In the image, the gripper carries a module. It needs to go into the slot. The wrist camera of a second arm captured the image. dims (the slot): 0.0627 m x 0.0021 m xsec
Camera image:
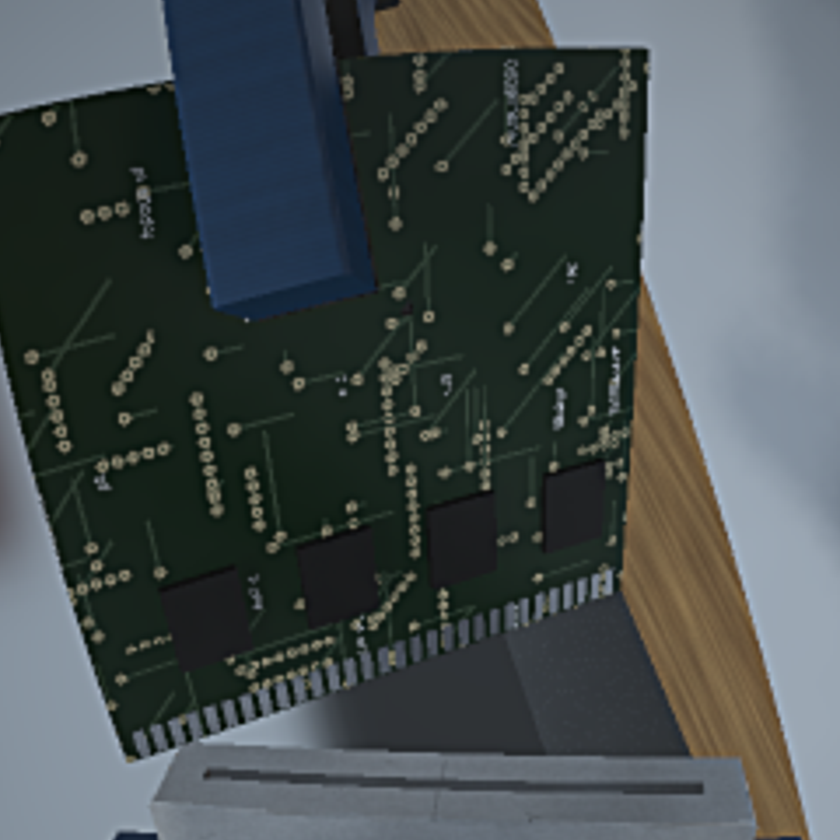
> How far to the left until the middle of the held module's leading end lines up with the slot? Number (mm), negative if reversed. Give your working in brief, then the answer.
Leading end at [389, 668], slot at [448, 784]
Gap along the axis ≈ 16.7 mm
Pushed straight in, it lands at [399, 783]
Its miss has a component of 49.1 px to the left
Scale that way ≈ 8.18 px/mm
Offset = 49.1 / 8.18 = 6.0 mm
Answer: -6.0
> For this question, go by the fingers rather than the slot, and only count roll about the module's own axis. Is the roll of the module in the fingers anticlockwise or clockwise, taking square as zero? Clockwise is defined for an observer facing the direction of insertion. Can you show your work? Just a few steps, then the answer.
Across its leading end, its midline runs from [135, 757] to [610, 591]
Square in the fingers, that would run from [147, 655] to [657, 679]
So it's rolled about 34° anticlockwise
Answer: Anticlockwise
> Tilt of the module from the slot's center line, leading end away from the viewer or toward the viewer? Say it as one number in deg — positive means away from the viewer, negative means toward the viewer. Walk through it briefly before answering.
If it were straight, the module would be seen about 58° from end-on
It's seen about 50° from end-on
Its back end leans 58 - 50 = 8° toward the viewer, so its leading end points away from the viewer
Answer: 8
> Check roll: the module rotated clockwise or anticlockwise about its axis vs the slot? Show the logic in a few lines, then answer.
Across its leading end, its midline runs from [135, 757] to [610, 591]
Matched to the slot, that would run from [144, 660] to [657, 674]
So it's rolled about 32° anticlockwise
Answer: Anticlockwise
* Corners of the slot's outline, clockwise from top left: [211, 768], [698, 783], [700, 793], [207, 778]
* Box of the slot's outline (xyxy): [207, 768, 700, 793]
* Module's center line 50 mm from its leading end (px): [349, 221]
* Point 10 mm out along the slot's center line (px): [445, 718]
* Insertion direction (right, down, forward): [0.00, 0.88, 0.48]
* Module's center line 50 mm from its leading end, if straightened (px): [363, 209]
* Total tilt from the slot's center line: 8°
